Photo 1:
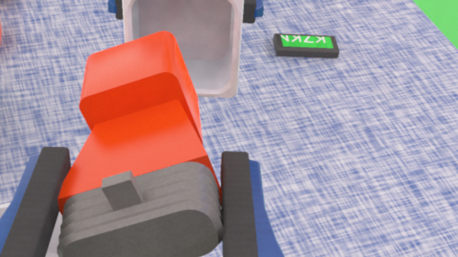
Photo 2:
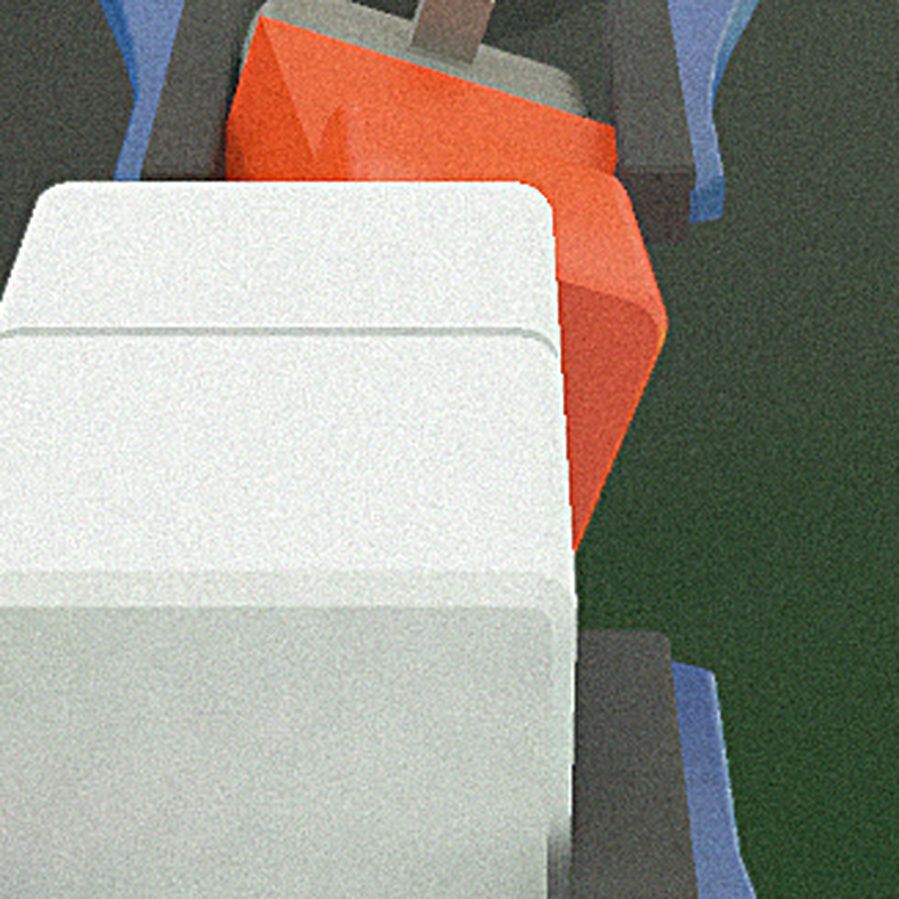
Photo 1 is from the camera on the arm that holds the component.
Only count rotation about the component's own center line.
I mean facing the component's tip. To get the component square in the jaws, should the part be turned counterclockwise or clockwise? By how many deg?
Counterclockwise, 19.3°
